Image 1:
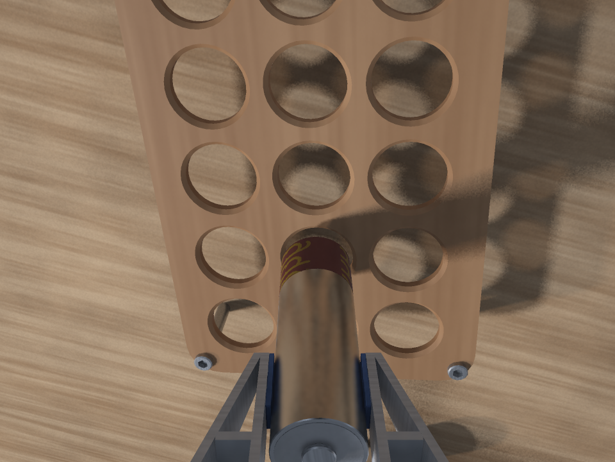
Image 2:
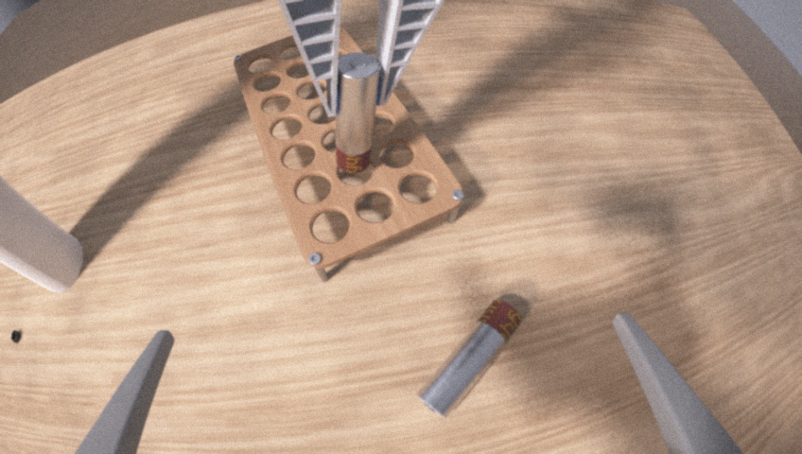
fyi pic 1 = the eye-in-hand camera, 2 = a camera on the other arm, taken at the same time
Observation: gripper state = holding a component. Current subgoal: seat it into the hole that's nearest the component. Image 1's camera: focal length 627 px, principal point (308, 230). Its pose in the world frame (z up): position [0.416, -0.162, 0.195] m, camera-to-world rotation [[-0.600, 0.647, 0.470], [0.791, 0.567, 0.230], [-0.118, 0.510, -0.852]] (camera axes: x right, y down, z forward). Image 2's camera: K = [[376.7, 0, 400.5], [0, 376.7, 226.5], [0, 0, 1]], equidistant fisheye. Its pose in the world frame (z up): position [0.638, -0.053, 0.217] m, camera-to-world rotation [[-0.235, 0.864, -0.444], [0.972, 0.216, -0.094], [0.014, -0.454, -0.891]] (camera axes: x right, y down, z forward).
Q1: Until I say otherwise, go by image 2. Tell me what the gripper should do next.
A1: Swing the component's back end 6.6 degrees left, pivoting on its leading end. Move the component 0.6 mm right and 2.2 mm towards the camera. Then guide it straight in.
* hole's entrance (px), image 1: (318, 259)
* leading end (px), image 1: (315, 265)
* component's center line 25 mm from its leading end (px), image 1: (316, 317)
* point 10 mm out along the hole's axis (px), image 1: (314, 277)
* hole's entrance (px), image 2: (355, 169)
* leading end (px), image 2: (353, 159)
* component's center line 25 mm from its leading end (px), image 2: (354, 130)
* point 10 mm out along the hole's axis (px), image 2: (354, 159)
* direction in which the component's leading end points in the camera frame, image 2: [-0.12, 0.49, 0.86]
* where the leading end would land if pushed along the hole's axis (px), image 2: (354, 166)
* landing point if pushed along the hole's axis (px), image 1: (318, 253)

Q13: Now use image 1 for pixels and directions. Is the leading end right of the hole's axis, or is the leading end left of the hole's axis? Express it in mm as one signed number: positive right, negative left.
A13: -0.4
